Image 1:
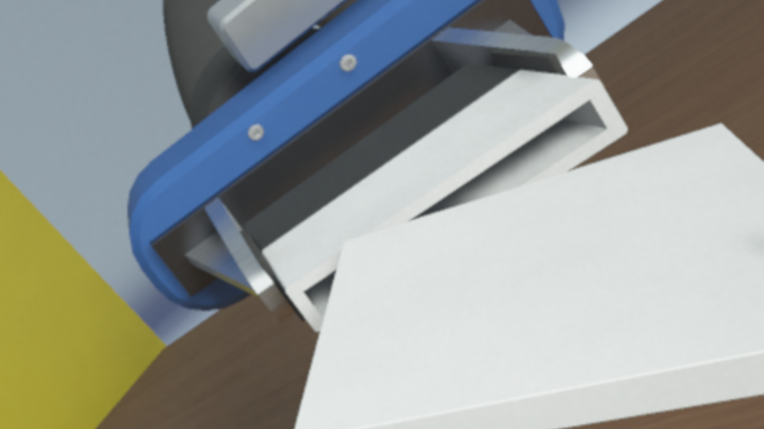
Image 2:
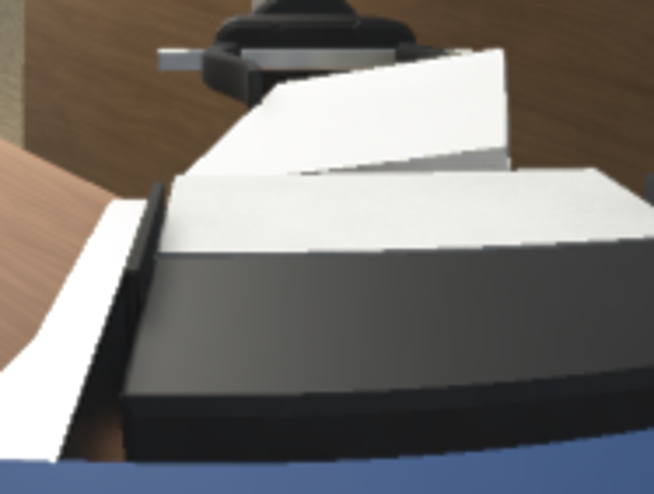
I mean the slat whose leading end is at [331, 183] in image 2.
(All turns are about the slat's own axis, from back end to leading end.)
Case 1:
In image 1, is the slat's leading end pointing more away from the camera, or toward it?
away

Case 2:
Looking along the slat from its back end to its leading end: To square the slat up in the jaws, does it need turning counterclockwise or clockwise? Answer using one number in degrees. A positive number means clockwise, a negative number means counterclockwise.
-14
